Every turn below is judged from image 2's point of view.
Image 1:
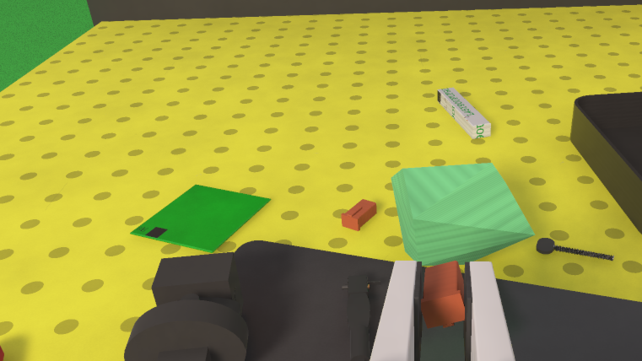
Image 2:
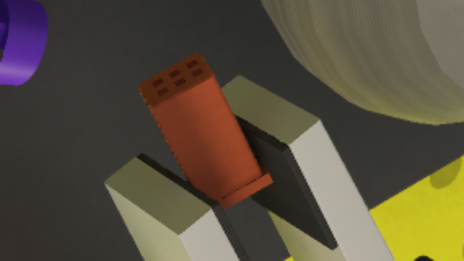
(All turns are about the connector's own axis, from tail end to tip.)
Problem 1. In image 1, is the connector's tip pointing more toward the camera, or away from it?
away
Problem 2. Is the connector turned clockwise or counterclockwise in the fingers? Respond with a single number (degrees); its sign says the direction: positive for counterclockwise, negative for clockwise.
-16.2
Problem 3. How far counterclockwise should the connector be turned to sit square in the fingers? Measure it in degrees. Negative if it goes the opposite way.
16.2
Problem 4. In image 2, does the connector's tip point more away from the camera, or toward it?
toward
